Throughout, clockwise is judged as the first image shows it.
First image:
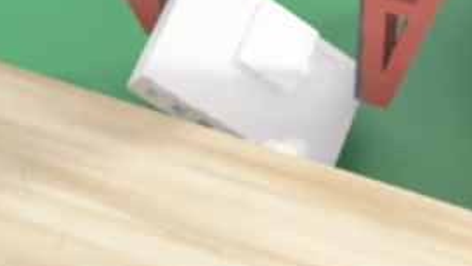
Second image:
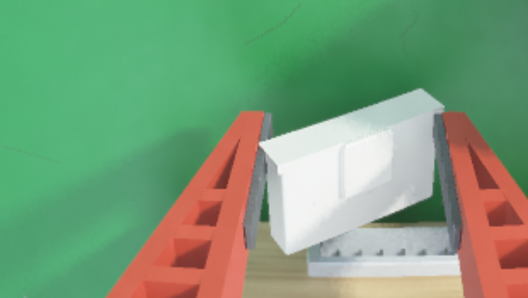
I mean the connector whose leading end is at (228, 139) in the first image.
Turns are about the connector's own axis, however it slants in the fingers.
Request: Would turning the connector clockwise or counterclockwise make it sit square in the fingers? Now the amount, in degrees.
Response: Counterclockwise, 32°
